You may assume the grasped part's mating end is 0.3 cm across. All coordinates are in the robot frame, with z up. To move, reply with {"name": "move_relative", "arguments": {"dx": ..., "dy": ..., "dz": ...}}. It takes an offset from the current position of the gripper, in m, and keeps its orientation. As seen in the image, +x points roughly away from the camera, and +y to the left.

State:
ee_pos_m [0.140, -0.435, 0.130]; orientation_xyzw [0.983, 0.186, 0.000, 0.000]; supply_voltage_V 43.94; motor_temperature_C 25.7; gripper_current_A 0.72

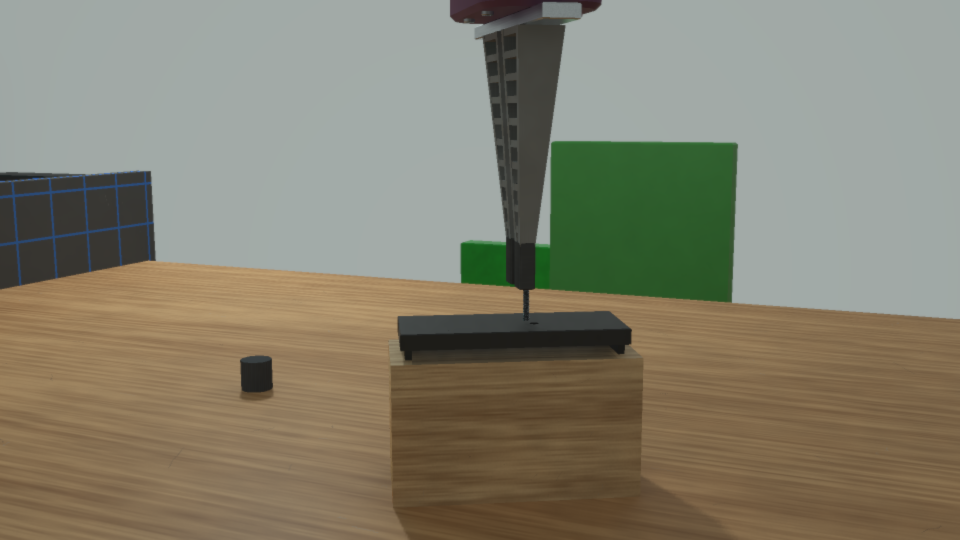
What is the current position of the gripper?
[0.140, -0.435, 0.130]
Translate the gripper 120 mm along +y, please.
{"name": "move_relative", "arguments": {"dx": 0.000, "dy": 0.120, "dz": 0.000}}
